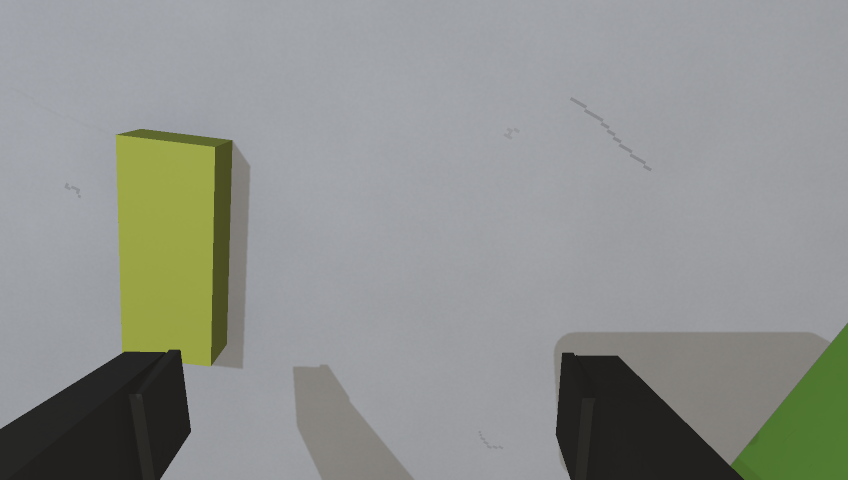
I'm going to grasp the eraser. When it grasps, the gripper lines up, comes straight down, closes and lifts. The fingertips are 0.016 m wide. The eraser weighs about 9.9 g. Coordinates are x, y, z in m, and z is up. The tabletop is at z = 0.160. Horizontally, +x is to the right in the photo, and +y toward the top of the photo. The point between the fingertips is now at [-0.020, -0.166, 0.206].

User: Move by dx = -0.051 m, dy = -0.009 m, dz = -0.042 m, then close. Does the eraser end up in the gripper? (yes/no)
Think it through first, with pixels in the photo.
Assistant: Open fingertips: [52, 327] and [311, 329]
Their height above the table: 0.003 m
Way in: clear.
The fingers overlap it by 0.008 m from their tips.
Width at the pads: 0.021 m
Once gripped, the pads press on it head-on.
Weight: about 9.9 g
Center of mass: [176, 249], 0.021 m horizontally from the middle of where it's gripped
The pads can hold that.
Answer: yes

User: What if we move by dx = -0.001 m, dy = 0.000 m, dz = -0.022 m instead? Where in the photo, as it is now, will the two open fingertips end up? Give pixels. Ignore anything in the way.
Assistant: [225, 335] and [533, 337]

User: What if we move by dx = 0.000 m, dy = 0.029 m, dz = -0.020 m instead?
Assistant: [214, 201] and [548, 202]

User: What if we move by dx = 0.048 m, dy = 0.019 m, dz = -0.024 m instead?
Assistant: [461, 246] and [781, 247]

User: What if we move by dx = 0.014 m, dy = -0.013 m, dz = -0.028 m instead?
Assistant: [304, 377] and [591, 379]
